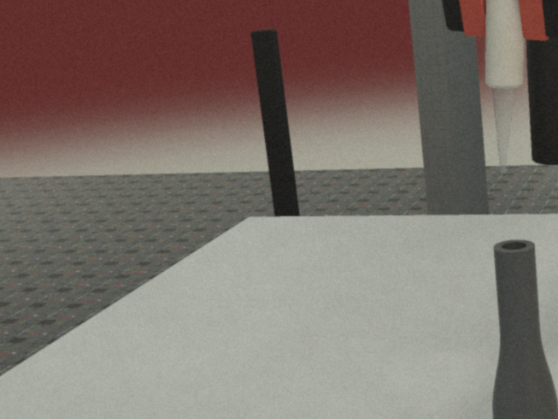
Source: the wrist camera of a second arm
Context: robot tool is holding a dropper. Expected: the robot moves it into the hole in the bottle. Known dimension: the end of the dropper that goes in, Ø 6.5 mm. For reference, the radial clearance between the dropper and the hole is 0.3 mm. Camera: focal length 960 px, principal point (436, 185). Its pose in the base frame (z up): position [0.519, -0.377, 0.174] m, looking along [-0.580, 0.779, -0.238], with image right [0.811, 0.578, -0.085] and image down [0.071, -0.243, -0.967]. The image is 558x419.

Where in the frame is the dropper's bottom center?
(502, 171)
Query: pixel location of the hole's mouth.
(514, 245)
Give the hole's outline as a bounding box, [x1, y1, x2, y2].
[501, 242, 526, 249]
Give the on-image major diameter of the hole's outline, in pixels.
25
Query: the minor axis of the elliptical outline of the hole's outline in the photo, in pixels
8
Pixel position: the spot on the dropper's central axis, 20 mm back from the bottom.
(503, 101)
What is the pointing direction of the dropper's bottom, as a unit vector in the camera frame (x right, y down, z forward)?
[0.00, 0.96, 0.28]
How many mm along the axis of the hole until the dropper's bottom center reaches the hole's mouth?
21 mm
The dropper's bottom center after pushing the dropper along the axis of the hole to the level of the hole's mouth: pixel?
(507, 241)
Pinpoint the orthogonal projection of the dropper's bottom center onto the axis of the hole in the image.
(509, 175)
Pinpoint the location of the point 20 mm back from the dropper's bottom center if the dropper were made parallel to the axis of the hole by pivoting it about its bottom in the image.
(497, 101)
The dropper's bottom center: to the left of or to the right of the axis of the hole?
Left
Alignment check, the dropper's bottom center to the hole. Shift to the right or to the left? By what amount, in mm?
2 mm right
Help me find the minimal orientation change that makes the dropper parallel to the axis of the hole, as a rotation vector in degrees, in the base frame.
[1, -5, 0]
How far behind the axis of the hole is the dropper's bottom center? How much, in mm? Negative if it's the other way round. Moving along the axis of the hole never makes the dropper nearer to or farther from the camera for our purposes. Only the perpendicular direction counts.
4
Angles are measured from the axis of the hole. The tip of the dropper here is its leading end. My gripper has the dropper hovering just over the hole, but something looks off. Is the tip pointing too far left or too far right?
Too far left.
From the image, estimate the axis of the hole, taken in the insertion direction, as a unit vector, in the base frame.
[0.00, 0.00, -1.00]
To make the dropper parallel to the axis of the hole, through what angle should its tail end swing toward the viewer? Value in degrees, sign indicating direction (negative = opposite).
-2
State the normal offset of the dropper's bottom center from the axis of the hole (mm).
5
